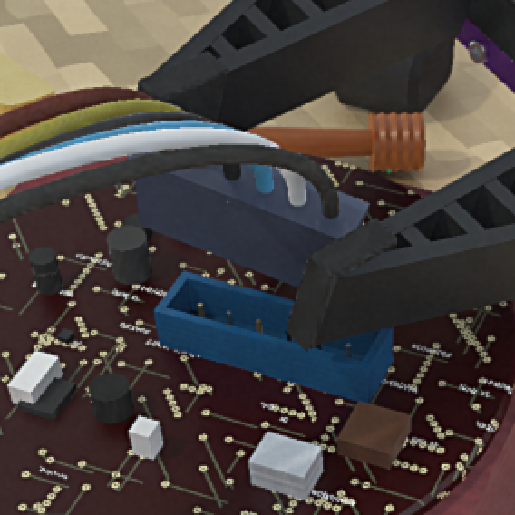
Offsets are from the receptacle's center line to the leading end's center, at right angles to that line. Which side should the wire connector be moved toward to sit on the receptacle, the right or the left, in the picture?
right
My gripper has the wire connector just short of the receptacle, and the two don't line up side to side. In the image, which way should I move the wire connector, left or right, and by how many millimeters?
Right, 2.7 mm
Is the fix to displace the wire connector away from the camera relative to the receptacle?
No
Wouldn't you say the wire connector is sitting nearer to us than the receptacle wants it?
No
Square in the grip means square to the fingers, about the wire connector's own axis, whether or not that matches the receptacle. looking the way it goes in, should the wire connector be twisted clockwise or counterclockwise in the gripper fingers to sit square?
clockwise
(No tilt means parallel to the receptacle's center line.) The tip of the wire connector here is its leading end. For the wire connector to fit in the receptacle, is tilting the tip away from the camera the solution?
No
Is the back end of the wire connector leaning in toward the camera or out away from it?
toward
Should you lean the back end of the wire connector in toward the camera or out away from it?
away
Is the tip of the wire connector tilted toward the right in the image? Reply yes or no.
no
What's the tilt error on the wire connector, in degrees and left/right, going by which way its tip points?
3° left
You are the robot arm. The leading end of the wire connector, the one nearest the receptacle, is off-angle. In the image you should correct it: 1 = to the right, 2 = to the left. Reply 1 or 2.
1
